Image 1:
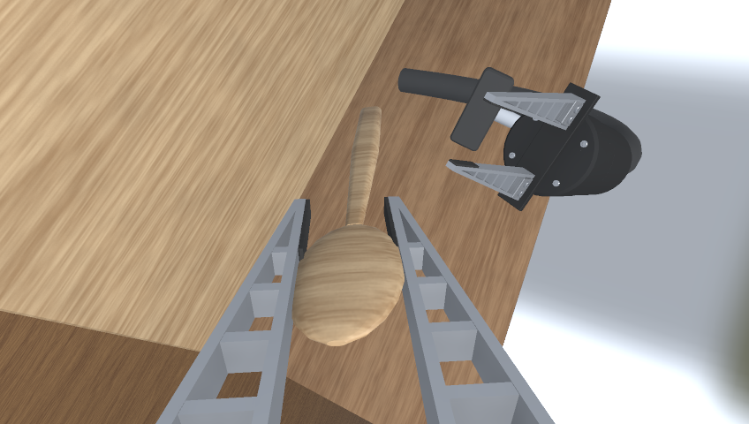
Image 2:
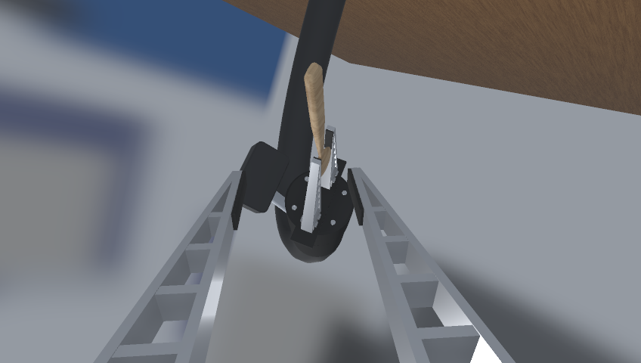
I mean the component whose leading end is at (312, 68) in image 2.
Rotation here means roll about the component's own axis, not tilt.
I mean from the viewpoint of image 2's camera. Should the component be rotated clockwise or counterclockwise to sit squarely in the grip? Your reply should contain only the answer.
counterclockwise

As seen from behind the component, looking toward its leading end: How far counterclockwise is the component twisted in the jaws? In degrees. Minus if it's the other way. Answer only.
8
